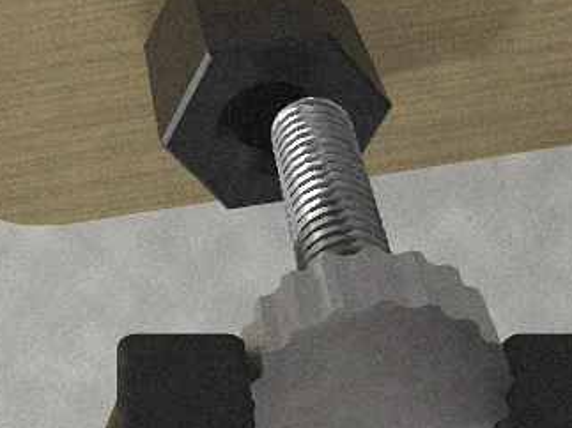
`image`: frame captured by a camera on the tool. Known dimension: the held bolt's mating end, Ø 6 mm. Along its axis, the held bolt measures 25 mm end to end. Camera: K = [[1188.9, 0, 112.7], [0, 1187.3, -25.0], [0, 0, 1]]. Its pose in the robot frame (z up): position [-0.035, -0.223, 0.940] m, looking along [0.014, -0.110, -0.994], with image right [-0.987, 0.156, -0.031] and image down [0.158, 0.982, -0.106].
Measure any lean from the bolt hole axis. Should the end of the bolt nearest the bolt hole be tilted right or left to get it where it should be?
left
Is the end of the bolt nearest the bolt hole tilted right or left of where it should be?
right
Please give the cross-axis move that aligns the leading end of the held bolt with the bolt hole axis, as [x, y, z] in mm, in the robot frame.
[2.0, 1.9, -1.4]
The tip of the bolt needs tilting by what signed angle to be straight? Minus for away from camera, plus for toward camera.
+3.5°
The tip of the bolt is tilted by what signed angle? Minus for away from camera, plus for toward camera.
-3.5°
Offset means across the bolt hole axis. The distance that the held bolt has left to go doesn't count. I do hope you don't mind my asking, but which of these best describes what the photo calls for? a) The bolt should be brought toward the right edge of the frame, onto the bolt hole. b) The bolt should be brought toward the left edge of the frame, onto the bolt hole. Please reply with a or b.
b
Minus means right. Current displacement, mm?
-2 mm
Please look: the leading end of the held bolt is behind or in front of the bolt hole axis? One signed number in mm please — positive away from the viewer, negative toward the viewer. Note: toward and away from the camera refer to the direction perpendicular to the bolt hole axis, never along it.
-2
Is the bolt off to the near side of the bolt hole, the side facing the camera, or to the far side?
near
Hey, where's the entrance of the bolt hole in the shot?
(277, 127)
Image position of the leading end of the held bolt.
(310, 128)
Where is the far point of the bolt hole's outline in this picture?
(287, 159)
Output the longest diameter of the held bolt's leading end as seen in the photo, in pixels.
79 px
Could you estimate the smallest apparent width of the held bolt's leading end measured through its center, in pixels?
64 px
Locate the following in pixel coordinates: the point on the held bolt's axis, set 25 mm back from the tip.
(378, 395)
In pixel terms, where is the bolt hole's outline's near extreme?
(265, 94)
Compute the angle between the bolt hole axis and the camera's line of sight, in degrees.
39.4°
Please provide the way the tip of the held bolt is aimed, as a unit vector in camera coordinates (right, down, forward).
[0.00, -0.47, 0.88]
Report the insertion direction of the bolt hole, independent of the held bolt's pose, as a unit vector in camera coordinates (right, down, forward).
[-0.07, -0.50, 0.86]
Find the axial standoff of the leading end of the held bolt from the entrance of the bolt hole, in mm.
4 mm
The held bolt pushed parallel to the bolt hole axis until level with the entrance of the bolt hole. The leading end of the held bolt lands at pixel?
(300, 98)
